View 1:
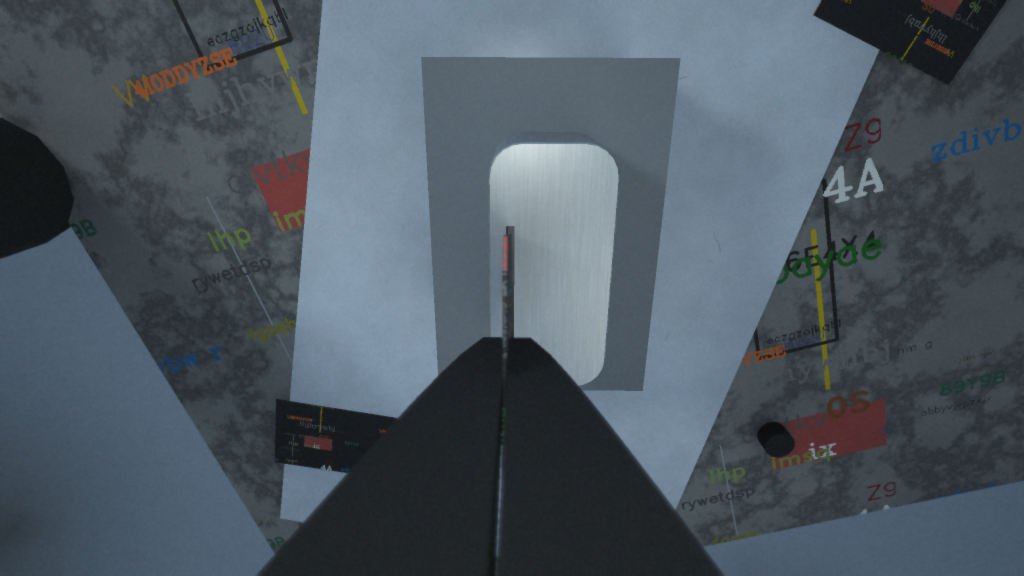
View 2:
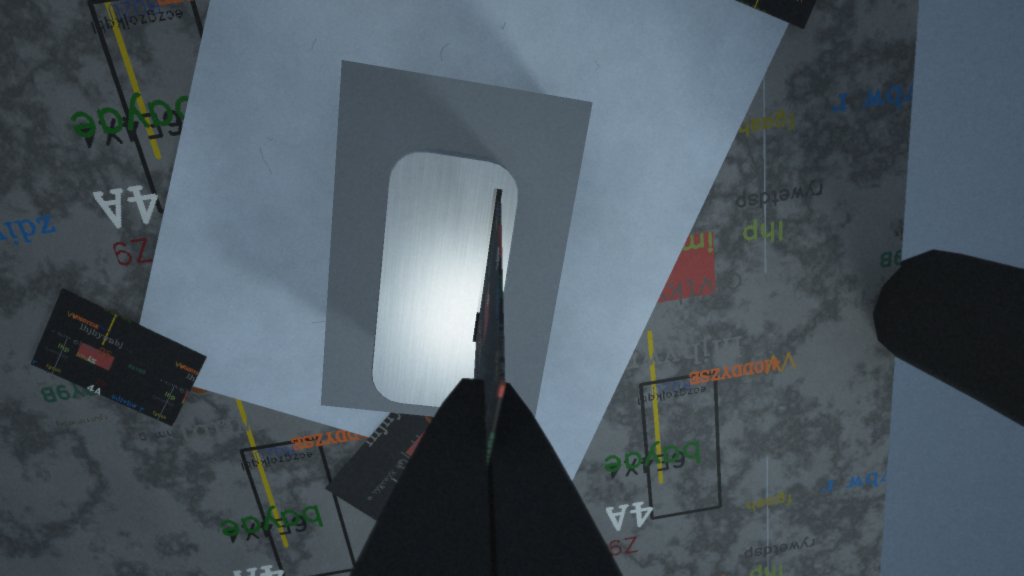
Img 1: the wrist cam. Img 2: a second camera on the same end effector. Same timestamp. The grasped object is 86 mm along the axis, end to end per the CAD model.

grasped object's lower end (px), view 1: [509, 309]
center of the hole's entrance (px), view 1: [510, 300]
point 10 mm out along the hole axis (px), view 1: [509, 311]
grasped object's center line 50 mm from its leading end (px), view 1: [507, 339]
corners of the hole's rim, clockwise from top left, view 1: [506, 225], [514, 225], [513, 366], [506, 366]
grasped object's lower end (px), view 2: [487, 271]
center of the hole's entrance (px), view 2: [486, 268]
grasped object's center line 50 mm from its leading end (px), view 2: [484, 368]
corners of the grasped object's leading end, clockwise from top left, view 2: [497, 201], [500, 201], [479, 332], [476, 332]
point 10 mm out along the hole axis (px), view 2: [487, 275]
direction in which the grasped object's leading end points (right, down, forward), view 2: [-0.02, -0.51, 0.86]
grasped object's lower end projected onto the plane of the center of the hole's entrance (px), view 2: [487, 266]
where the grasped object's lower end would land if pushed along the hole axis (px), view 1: [510, 301]
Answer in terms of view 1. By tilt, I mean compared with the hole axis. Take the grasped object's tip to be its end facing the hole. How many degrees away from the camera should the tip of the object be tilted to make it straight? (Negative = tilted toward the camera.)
-15°
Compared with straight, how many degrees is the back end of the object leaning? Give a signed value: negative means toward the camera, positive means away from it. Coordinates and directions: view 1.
-15°
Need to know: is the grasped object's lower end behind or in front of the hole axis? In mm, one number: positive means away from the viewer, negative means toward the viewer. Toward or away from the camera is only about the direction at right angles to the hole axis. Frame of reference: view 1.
0.7
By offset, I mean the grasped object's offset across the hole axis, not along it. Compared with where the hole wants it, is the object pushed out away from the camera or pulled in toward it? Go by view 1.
Pushed out
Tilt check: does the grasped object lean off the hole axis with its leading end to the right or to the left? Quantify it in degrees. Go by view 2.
right, 2 deg
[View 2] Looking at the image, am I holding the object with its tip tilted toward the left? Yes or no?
No
